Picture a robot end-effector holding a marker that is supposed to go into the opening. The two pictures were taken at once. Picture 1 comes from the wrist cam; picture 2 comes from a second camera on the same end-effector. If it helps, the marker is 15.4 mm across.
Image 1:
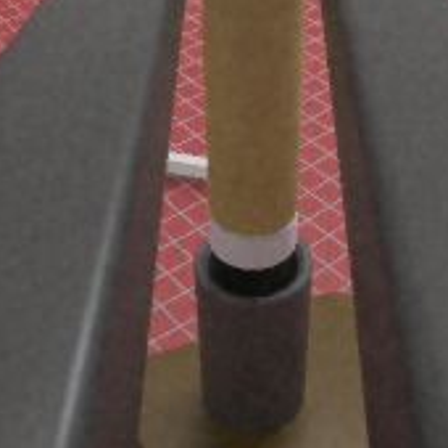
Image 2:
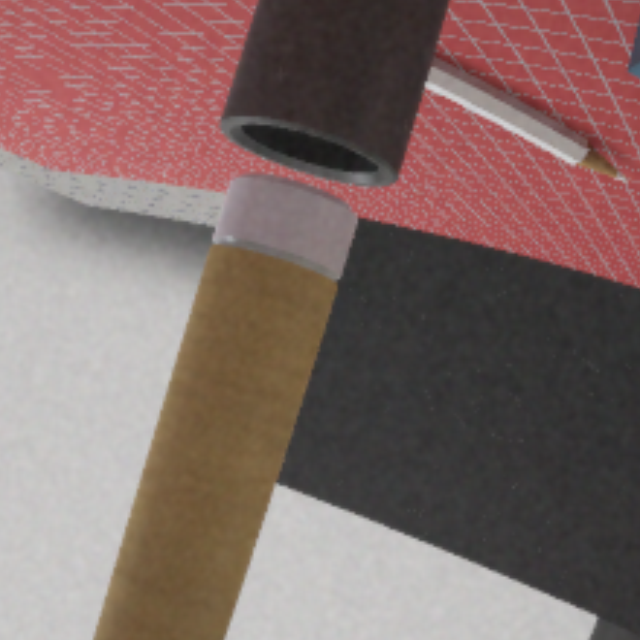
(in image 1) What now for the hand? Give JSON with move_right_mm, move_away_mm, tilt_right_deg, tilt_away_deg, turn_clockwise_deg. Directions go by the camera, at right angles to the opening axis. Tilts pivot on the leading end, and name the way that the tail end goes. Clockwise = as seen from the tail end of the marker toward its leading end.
{"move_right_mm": 0.1, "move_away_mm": 0.1, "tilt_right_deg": 0, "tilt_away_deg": 0, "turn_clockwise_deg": 0}
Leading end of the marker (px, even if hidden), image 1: (253, 242)
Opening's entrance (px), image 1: (253, 260)
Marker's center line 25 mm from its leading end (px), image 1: (253, 136)
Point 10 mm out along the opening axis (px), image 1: (253, 222)
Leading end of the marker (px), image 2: (296, 193)
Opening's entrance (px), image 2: (307, 154)
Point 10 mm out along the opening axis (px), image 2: (283, 232)
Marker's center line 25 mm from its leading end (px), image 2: (235, 393)
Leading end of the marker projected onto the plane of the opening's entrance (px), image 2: (308, 154)
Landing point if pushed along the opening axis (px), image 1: (253, 260)

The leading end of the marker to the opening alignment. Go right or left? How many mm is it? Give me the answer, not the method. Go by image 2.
0.1 mm left
